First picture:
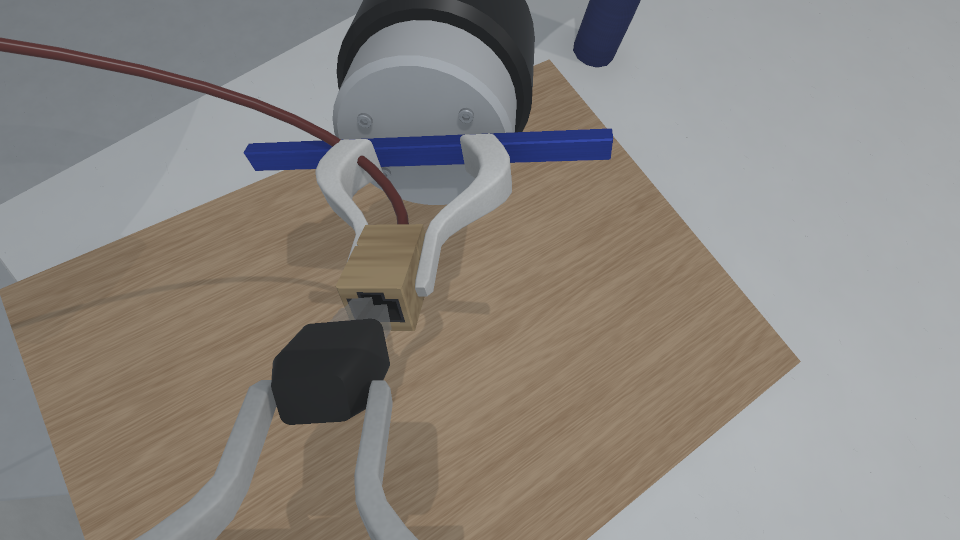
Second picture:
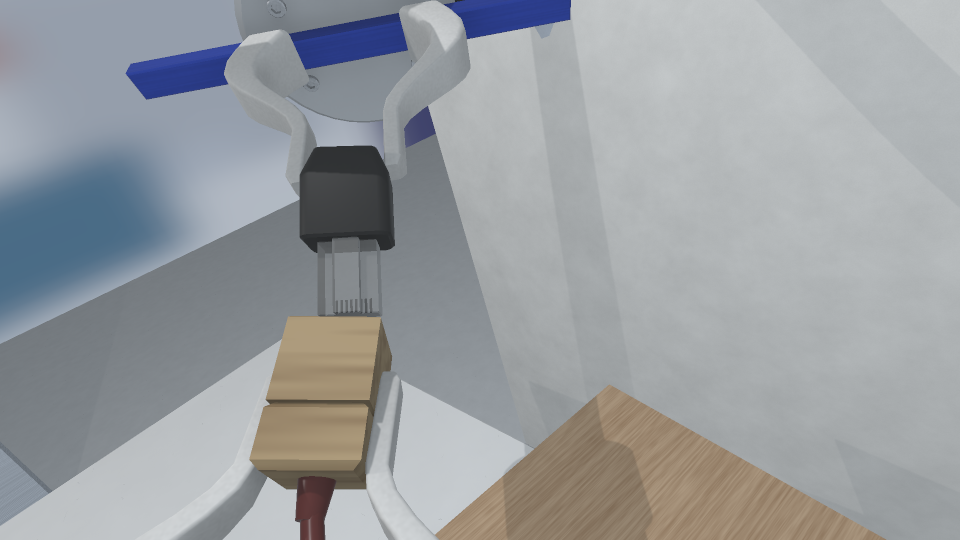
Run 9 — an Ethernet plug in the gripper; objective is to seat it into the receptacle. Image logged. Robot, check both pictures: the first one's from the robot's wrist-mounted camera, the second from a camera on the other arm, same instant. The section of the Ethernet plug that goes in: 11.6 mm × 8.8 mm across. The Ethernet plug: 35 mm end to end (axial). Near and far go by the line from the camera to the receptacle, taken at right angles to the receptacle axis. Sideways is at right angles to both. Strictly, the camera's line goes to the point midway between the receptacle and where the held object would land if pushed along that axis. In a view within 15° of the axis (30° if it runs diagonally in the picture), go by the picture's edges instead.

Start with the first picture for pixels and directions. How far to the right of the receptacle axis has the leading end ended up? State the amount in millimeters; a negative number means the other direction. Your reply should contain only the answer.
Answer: -1.5

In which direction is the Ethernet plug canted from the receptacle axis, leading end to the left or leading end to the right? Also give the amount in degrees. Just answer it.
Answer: right, 6.1°

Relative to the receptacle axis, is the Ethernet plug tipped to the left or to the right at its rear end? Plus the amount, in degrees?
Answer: left, 6.1°

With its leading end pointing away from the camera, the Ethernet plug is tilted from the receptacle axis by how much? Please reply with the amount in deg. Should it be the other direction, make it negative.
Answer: 22.9

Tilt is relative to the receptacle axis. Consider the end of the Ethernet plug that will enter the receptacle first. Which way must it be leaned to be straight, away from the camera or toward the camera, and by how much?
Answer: Toward the camera, 22.9°

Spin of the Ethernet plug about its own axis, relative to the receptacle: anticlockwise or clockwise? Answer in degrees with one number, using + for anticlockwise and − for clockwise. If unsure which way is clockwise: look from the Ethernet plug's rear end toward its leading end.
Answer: 2.9
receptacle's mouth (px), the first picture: [376, 310]
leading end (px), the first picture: [366, 318]
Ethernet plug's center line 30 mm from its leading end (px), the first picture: [321, 385]
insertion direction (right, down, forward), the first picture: [0.11, -0.67, 0.73]
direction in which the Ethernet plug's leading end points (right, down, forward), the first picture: [0.06, -0.32, 0.94]
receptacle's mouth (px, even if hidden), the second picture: [344, 336]
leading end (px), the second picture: [351, 316]
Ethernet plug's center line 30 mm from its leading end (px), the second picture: [348, 177]
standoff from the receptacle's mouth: 3.8 mm
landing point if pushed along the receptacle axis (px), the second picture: [348, 333]
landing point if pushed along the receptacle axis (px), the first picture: [370, 306]
